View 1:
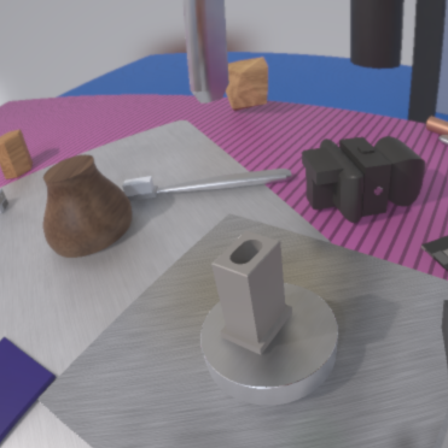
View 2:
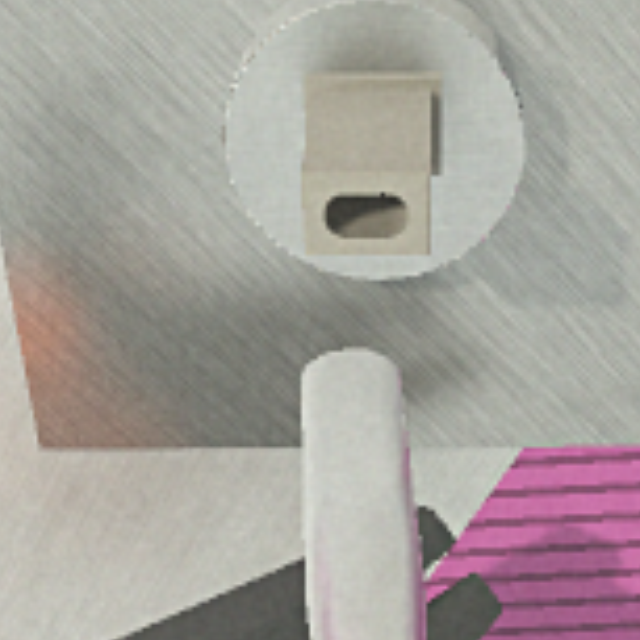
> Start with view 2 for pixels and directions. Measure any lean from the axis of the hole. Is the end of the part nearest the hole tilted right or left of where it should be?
left
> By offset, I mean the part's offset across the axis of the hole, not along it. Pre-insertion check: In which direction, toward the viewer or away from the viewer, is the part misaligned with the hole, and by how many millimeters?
Toward the viewer, 5.3 mm
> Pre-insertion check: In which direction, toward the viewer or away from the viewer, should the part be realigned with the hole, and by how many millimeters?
Away from the viewer, 5.3 mm
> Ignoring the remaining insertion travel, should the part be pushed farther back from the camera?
Yes.
